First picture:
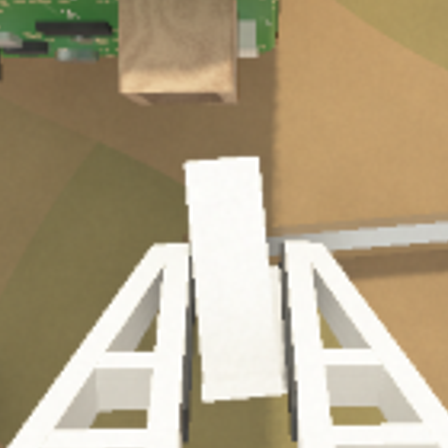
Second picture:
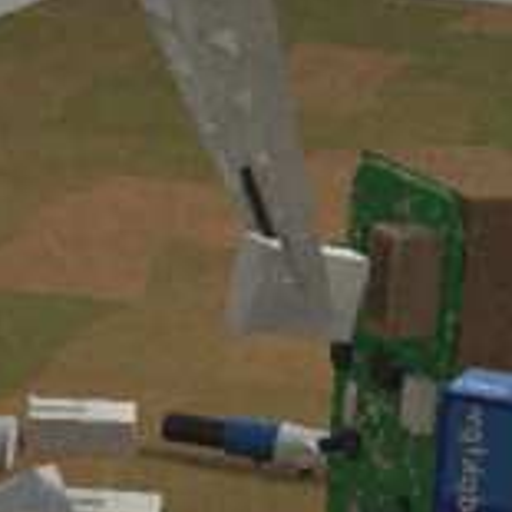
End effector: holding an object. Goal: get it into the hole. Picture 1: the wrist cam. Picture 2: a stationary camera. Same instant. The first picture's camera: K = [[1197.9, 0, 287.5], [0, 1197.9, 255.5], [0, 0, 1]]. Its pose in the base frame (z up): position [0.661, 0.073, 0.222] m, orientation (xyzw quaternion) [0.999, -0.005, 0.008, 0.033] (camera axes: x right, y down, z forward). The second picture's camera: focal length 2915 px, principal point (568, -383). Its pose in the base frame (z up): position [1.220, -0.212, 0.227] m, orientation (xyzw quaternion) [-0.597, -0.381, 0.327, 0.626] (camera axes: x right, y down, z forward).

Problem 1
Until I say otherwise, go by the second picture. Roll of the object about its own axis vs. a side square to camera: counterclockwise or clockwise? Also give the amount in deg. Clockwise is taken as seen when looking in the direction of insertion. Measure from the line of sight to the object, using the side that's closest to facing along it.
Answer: 12 degrees clockwise
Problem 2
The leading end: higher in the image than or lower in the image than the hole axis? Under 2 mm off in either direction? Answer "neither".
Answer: lower
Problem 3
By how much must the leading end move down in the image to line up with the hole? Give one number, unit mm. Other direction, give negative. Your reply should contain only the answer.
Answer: -2.9
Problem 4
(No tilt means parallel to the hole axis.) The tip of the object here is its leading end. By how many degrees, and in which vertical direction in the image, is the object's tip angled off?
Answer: 8° down
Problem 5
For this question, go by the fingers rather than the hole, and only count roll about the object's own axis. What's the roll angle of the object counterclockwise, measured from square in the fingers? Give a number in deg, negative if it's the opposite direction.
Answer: 0
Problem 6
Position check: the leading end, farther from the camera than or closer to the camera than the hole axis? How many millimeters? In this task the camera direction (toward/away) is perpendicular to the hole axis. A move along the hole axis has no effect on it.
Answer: 4.0 mm closer
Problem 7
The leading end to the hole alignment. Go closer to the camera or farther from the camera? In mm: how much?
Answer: 4.0 mm farther
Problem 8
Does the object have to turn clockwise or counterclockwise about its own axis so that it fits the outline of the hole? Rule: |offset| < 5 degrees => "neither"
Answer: neither
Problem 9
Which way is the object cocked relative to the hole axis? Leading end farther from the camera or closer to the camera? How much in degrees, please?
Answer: 7 degrees farther
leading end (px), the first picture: (222, 171)
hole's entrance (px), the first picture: (183, 98)
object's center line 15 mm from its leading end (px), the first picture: (233, 293)
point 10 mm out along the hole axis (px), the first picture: (184, 181)
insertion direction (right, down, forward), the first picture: [-0.01, -1.00, -0.07]
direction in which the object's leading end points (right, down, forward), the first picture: [-0.09, -0.99, 0.10]
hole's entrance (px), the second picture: (378, 281)
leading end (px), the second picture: (350, 296)
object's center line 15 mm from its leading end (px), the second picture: (292, 288)
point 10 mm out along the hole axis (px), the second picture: (337, 283)
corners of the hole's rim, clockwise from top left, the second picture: (373, 234), (391, 243), (384, 329), (366, 318)
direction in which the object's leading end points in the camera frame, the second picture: [0.80, 0.23, 0.56]
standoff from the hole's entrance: 8.8 mm
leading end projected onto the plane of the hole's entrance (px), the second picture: (387, 294)
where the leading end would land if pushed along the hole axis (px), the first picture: (221, 99)
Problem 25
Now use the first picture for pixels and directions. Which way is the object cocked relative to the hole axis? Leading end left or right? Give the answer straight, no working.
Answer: left
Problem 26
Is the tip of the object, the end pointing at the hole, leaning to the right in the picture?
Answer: No
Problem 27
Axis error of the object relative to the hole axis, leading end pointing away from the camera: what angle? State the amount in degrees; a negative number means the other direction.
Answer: 10
